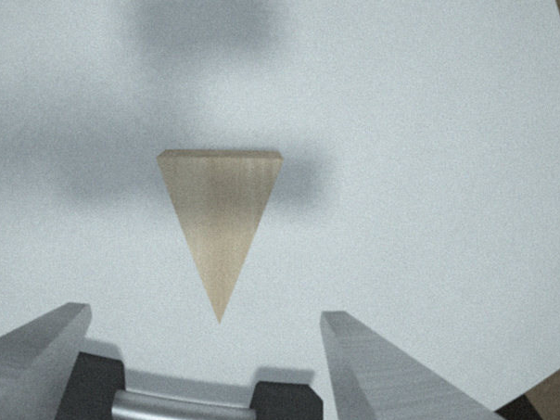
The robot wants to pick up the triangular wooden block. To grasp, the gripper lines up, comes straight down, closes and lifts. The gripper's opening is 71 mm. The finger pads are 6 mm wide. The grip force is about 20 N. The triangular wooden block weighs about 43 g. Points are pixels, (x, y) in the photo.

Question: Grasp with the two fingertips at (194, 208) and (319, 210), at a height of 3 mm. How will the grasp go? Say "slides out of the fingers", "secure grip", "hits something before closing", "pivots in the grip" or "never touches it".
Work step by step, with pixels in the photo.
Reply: Way in: a finger hits the triangular wooden block at (180, 224).
Answer: hits something before closing
